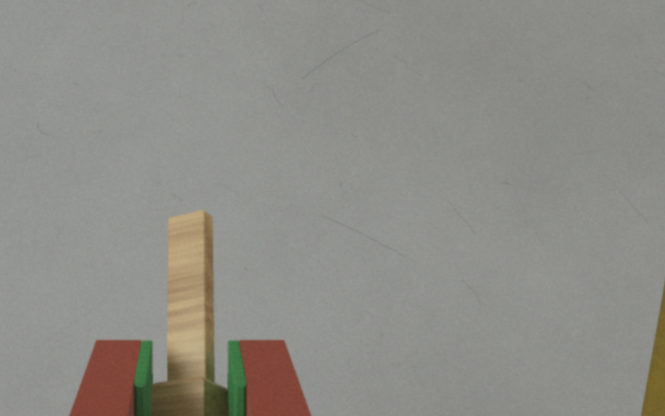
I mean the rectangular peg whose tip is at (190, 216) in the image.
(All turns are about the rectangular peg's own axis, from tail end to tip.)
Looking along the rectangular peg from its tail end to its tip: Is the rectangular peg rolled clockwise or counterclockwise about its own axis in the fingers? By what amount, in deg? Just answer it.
29° counterclockwise
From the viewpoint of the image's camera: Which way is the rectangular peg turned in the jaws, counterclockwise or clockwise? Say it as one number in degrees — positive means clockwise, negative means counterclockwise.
-29
